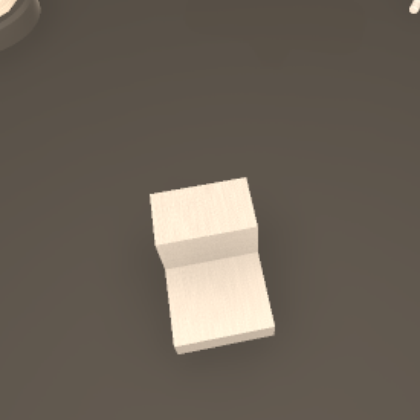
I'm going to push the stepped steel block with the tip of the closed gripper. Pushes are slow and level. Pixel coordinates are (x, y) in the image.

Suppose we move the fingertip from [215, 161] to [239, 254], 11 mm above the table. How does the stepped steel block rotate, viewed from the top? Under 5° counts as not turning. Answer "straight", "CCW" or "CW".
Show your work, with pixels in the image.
In the image, it goes mostly down.
The center of mass is at [210, 252]. Projected to the push's height, it's at [211, 257].
The push's line passes right of the center of mass.
Pushing down, right of the center of mass, turns it clockwise.
Answer: CW
